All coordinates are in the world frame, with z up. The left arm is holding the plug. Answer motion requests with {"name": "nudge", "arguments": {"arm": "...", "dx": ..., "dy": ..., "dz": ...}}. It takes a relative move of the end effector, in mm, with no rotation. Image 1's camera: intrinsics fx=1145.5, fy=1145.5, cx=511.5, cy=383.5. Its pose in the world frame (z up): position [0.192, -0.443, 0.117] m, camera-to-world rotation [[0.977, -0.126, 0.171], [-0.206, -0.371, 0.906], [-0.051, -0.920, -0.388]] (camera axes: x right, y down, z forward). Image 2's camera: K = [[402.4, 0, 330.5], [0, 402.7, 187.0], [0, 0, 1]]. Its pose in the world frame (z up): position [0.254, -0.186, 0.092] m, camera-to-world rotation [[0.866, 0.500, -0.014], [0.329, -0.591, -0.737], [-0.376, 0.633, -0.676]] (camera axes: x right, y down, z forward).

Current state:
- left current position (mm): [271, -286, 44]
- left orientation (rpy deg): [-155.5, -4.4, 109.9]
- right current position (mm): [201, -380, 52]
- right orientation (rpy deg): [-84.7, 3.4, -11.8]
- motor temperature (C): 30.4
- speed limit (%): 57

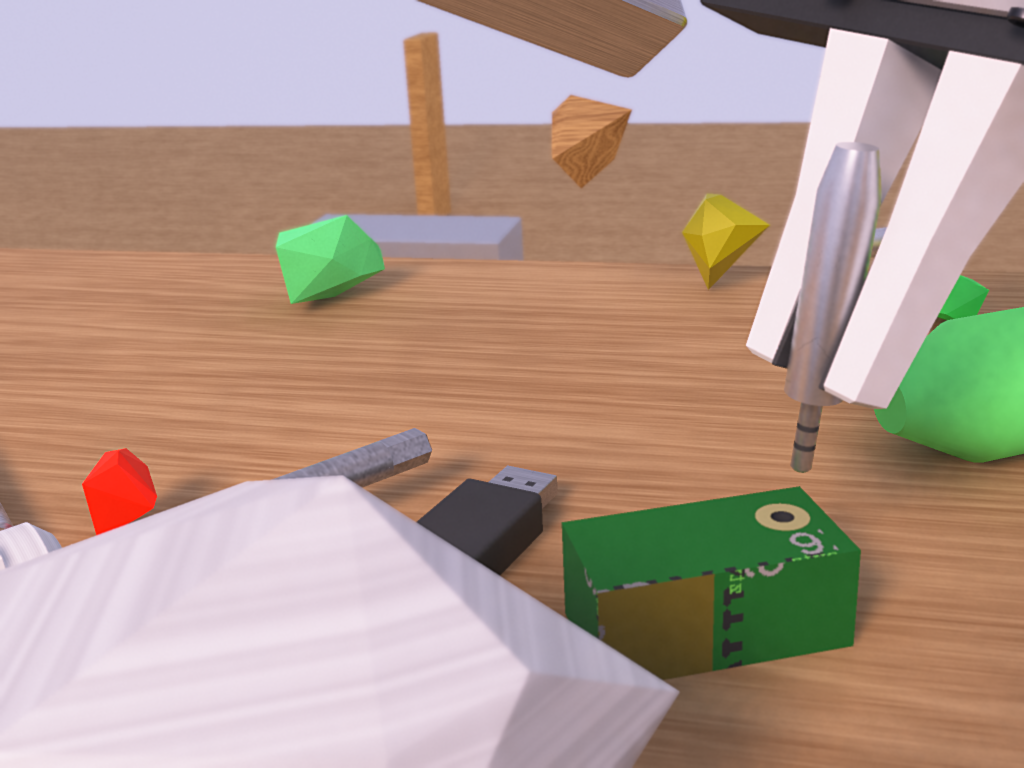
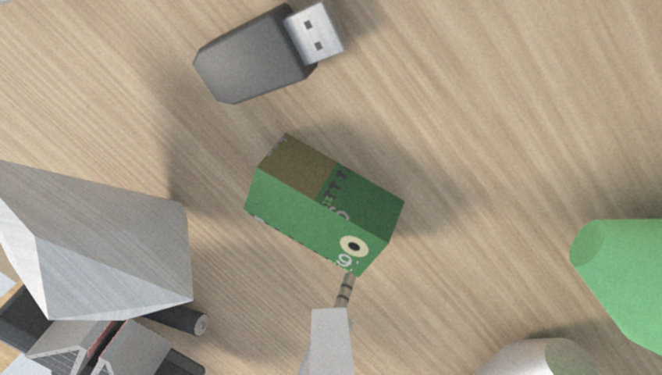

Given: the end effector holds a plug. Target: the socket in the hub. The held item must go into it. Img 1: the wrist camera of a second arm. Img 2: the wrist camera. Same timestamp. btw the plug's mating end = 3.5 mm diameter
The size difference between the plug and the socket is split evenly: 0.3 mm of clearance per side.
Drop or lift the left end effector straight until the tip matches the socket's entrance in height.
{"name": "nudge", "arguments": {"arm": "left", "dx": 0, "dy": 0, "dz": -9}}

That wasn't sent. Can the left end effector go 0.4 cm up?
{"name": "nudge", "arguments": {"arm": "left", "dx": 0, "dy": 0, "dz": 4}}
